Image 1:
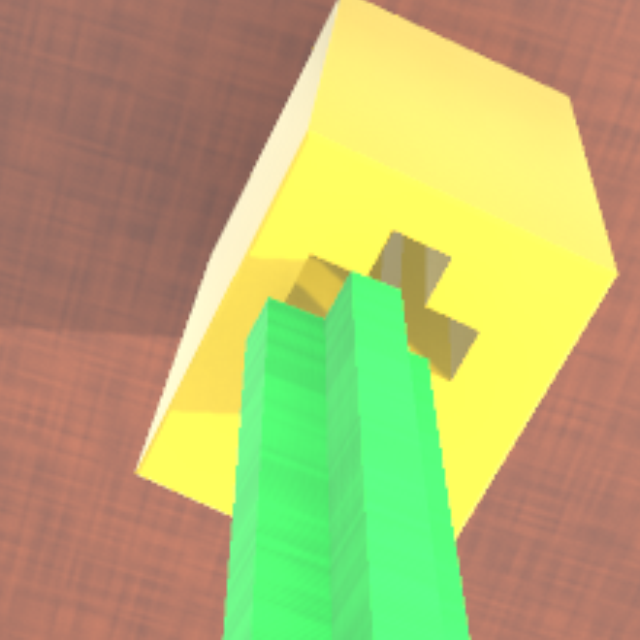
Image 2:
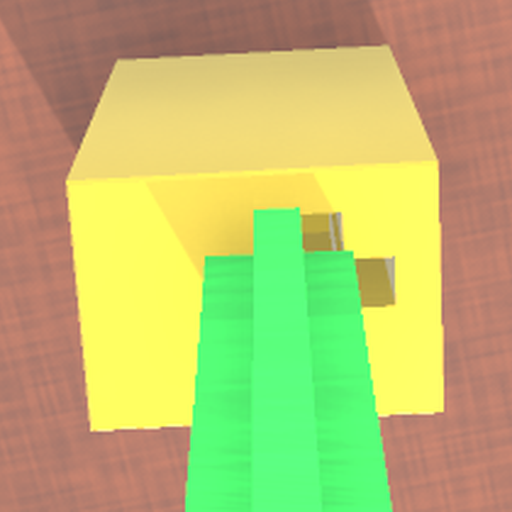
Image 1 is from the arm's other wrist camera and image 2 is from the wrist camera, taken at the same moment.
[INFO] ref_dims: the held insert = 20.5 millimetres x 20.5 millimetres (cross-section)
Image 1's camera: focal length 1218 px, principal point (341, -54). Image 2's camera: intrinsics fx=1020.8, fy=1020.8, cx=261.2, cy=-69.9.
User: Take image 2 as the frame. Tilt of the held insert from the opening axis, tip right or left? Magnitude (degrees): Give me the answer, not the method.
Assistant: Right, 0.6 deg
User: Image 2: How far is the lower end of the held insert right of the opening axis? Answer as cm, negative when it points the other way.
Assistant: -0.52
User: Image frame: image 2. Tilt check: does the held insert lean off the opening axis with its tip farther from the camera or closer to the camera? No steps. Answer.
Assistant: Closer
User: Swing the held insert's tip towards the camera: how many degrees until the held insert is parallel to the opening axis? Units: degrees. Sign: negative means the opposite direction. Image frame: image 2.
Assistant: -6.6
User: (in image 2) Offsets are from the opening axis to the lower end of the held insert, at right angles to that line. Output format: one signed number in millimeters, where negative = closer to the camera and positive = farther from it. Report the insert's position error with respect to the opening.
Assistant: -3.2
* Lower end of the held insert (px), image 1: (337, 349)
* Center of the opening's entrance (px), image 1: (381, 318)
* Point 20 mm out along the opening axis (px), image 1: (372, 428)
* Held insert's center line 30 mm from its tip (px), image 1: (345, 552)
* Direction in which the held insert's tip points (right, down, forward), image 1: [-0.03, -0.32, 0.95]
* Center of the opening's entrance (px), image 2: (317, 285)
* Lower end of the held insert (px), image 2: (279, 272)
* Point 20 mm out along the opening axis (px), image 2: (327, 372)
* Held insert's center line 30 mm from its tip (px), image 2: (285, 440)
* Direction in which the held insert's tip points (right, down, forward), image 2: [0.00, -0.30, 0.95]
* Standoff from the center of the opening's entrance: 0.14 cm
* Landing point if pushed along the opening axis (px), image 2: (279, 267)
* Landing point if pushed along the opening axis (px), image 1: (338, 342)
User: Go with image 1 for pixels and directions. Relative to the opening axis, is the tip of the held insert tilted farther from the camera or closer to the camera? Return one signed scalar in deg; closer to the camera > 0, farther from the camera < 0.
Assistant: 2.7
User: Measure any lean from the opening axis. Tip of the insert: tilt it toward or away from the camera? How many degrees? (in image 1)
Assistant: Away, 2.7°
